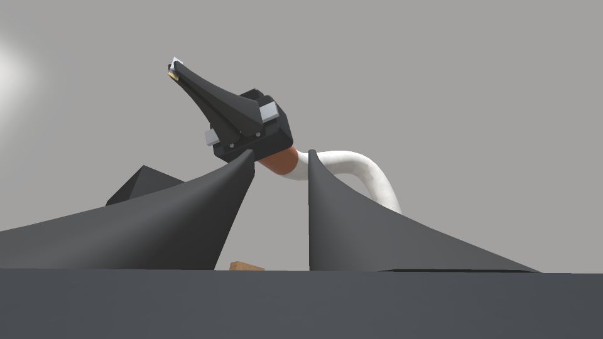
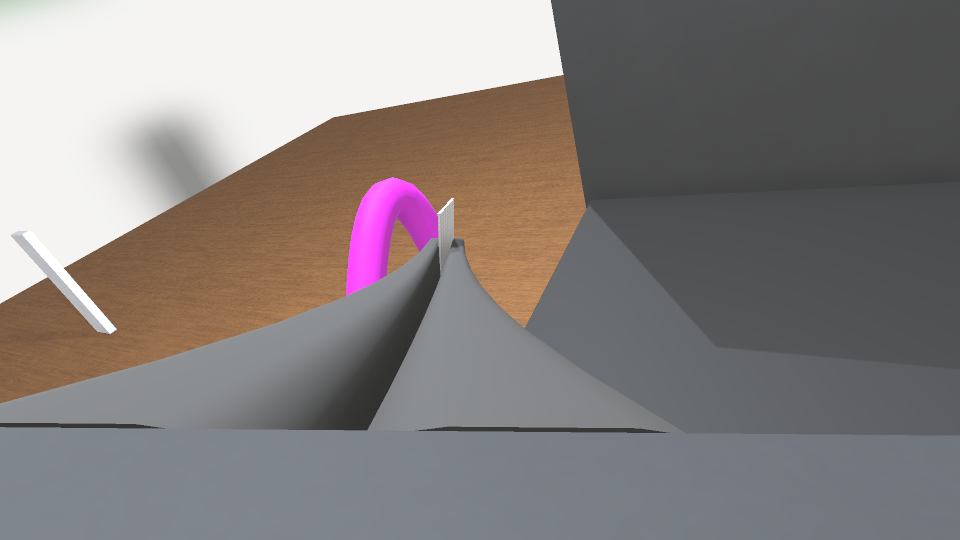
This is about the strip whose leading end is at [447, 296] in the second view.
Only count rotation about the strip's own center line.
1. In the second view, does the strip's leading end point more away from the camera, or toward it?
away
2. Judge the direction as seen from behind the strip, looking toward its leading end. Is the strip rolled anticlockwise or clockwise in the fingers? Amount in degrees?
clockwise, 22 degrees
